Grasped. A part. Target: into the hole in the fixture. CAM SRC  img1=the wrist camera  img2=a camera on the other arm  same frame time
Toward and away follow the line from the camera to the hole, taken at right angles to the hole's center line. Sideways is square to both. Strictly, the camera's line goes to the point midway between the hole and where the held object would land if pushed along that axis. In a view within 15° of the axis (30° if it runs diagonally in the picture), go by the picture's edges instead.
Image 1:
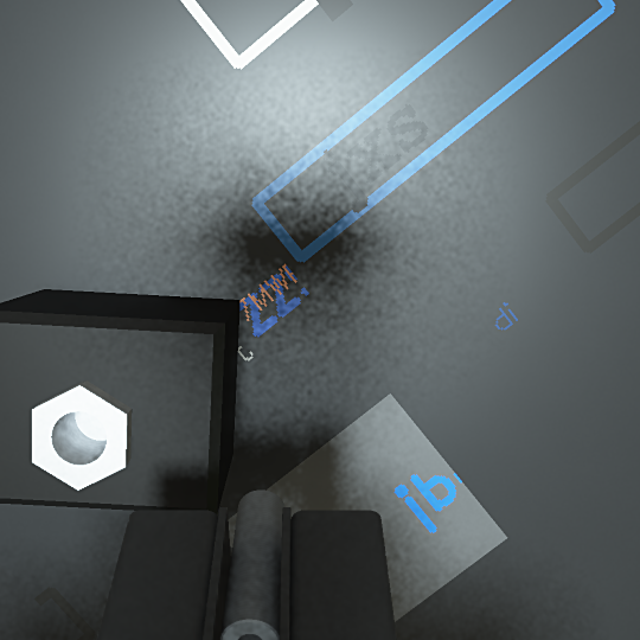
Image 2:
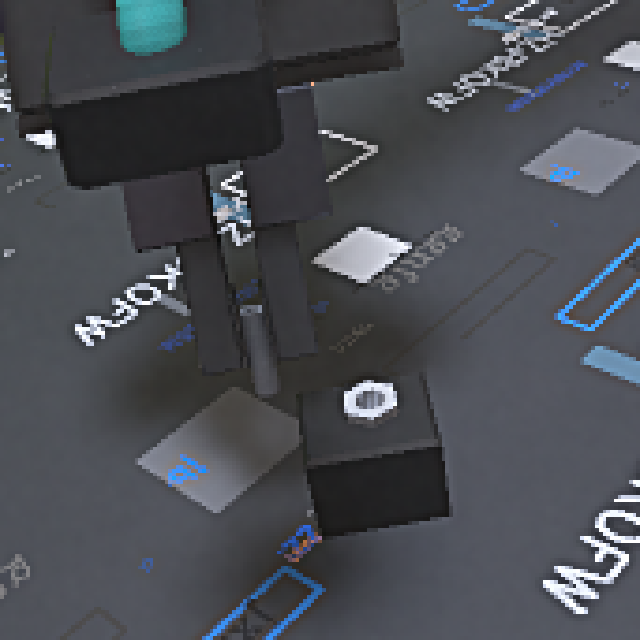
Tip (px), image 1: (261, 509)
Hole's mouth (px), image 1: (79, 438)
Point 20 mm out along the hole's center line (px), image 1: (33, 486)
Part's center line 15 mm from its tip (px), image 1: (255, 577)
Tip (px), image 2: (267, 390)
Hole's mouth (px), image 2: (369, 399)
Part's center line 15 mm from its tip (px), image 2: (258, 345)
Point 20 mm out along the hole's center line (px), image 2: (360, 346)
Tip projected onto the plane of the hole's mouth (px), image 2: (269, 395)
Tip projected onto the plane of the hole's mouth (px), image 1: (262, 504)
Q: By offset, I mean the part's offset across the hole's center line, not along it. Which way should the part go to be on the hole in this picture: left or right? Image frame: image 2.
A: right
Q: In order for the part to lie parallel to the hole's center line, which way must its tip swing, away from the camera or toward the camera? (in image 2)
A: Away
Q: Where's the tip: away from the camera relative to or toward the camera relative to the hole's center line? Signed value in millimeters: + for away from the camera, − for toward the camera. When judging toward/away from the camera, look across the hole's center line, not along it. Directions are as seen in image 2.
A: 10.8
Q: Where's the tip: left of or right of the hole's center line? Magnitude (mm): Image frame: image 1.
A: Right, 31.0 mm
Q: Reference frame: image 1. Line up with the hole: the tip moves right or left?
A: Left
